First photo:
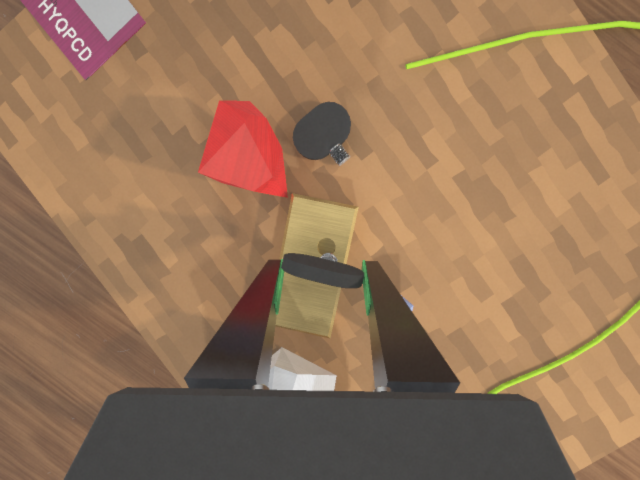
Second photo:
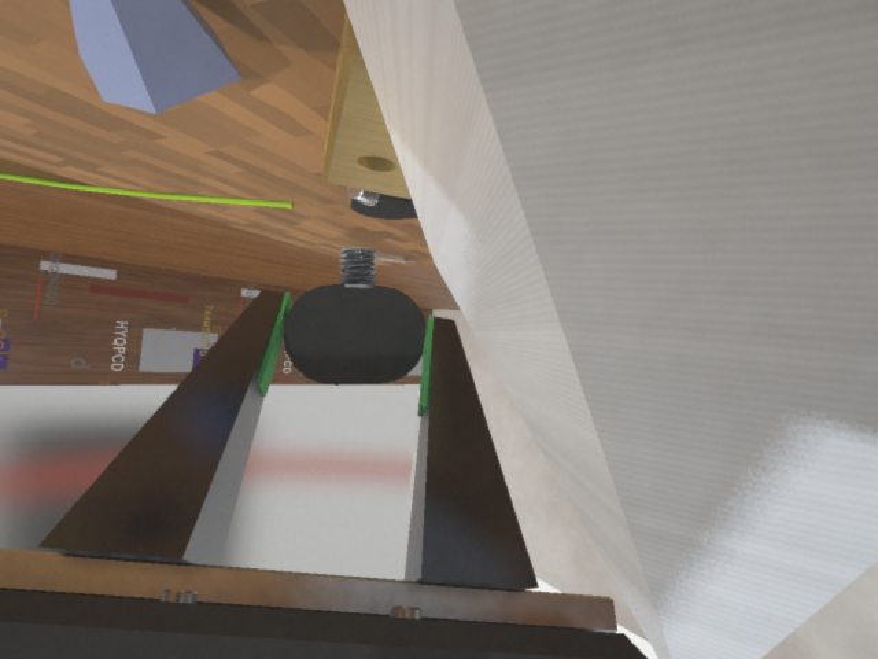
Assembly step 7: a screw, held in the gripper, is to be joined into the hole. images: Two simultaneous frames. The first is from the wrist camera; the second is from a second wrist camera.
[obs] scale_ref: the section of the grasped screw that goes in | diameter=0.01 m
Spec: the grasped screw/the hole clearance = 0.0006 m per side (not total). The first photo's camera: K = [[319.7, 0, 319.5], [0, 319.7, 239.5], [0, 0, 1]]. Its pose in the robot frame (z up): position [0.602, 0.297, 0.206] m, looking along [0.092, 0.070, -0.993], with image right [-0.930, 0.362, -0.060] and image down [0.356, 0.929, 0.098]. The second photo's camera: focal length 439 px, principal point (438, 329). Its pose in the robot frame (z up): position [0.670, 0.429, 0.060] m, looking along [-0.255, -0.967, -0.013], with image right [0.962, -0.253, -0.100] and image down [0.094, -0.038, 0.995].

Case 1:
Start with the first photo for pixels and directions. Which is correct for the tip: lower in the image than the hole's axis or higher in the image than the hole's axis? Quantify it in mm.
lower, 5 mm
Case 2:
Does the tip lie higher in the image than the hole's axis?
no
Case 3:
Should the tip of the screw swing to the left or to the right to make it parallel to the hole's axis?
left
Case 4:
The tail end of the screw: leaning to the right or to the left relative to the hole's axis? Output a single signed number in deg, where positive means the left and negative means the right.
5
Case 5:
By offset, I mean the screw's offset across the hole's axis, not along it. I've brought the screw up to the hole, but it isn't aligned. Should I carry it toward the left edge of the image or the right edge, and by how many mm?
The left edge, 2 mm
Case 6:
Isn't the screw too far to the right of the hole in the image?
Yes
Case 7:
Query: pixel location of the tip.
(328, 262)
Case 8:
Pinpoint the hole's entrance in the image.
(326, 247)
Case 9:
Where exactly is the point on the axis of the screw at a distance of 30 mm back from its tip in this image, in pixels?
(320, 272)
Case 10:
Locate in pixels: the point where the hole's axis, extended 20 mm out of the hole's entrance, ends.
(324, 251)
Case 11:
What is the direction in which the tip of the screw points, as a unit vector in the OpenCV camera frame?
[0.15, -0.08, 0.99]
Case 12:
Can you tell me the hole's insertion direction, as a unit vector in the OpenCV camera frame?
[0.06, -0.10, 0.99]
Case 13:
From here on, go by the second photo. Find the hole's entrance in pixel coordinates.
(377, 163)
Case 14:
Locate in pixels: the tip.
(358, 249)
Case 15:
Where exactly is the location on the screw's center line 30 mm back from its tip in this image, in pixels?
(357, 360)
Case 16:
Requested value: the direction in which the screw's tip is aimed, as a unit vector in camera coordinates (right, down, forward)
[0.01, -1.00, -0.01]
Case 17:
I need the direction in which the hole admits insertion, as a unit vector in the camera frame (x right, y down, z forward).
[0.10, -0.99, 0.01]
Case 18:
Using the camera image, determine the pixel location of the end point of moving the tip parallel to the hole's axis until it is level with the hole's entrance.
(368, 155)
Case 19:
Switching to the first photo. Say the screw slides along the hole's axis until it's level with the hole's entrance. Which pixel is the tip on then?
(330, 255)
